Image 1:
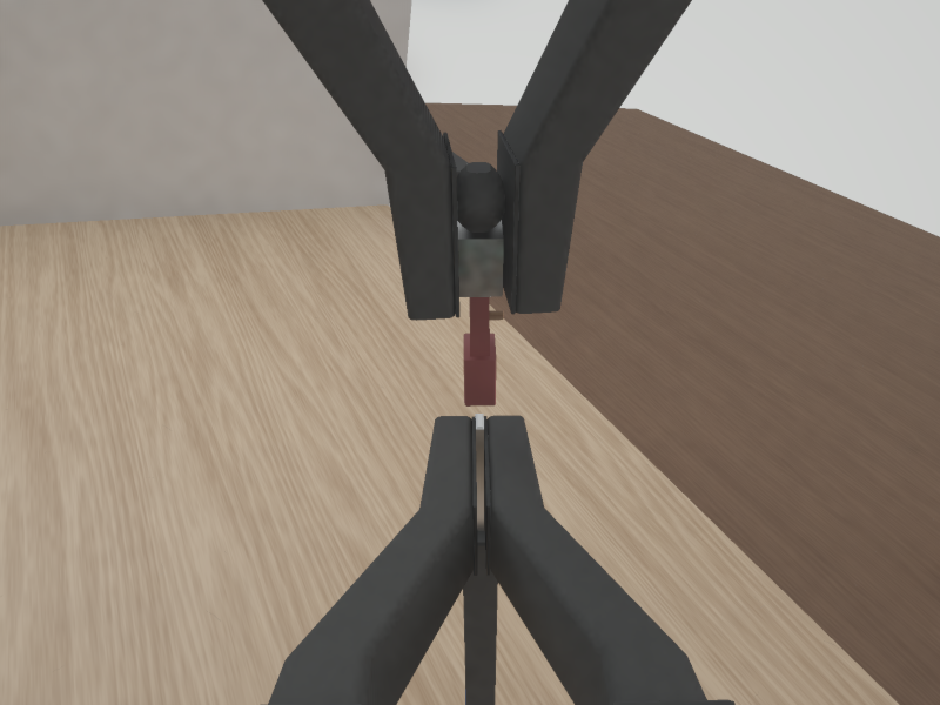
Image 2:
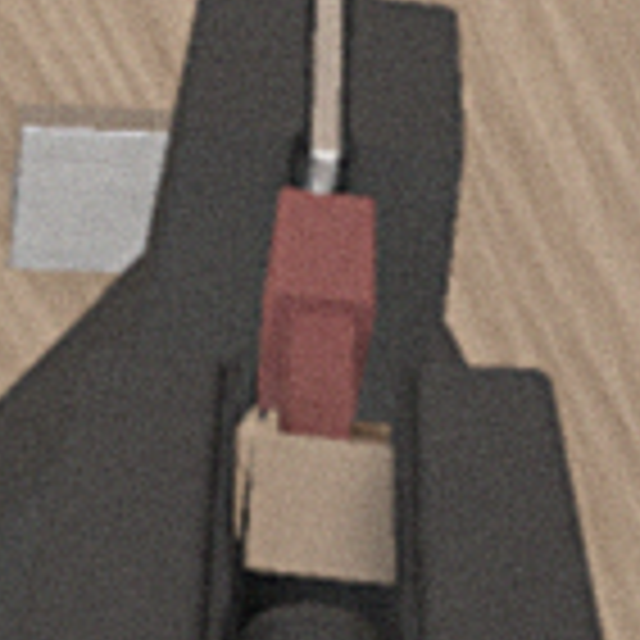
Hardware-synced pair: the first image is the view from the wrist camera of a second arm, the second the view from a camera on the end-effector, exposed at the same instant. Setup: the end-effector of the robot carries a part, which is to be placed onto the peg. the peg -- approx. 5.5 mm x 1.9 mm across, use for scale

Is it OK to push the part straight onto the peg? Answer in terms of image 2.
Yes. It's lined up and straight, so guide it straight on.
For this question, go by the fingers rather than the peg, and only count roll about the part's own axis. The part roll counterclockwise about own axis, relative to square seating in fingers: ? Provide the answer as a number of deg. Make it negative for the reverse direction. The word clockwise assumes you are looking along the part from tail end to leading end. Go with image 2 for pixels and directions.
-5
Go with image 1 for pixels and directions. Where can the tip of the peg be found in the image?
(479, 419)
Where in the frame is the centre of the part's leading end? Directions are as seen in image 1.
(479, 392)
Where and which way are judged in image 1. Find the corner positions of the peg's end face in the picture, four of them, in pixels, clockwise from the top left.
(477, 413), (481, 413), (482, 426), (477, 426)
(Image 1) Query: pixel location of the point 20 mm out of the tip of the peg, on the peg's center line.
(479, 346)
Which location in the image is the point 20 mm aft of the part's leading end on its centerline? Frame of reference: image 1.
(479, 313)
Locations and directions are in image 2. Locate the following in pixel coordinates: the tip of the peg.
(320, 185)
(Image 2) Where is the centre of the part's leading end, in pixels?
(318, 249)
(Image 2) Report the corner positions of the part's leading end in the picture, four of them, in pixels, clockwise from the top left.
(281, 185), (375, 196), (354, 311), (263, 300)
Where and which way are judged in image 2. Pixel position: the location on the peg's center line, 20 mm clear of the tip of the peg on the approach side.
(315, 358)
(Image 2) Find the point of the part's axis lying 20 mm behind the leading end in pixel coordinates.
(313, 435)
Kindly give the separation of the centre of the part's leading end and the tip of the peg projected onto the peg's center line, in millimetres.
8
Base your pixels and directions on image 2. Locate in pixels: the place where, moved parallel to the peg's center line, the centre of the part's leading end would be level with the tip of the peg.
(320, 185)
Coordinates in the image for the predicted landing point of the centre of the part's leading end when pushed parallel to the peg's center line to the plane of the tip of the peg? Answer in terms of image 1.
(479, 419)
